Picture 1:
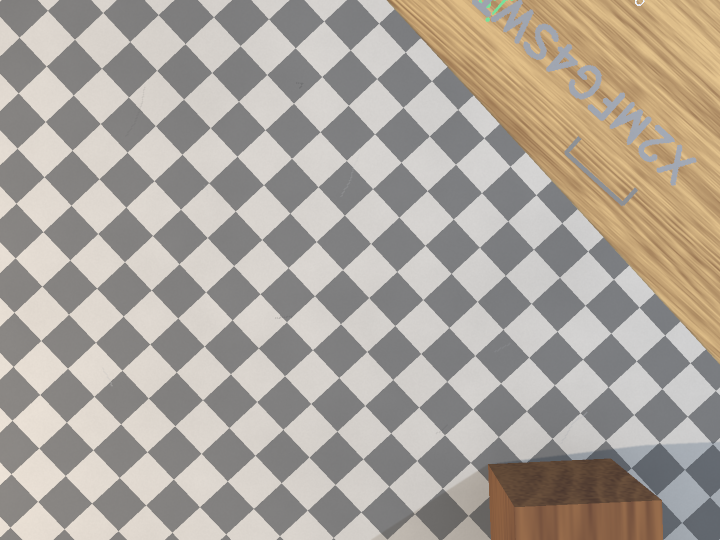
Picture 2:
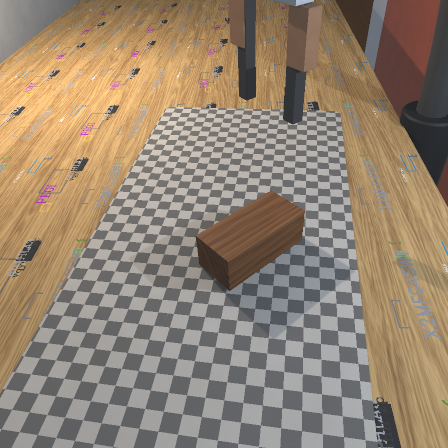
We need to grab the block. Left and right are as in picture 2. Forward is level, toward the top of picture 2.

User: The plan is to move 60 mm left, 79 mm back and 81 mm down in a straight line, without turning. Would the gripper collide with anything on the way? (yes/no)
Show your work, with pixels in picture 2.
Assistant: Path of the gripper's tip: [268, 107] to [218, 212]
Height above the table: 132 mm to 51 mm
Nothing is in the way.
Answer: no
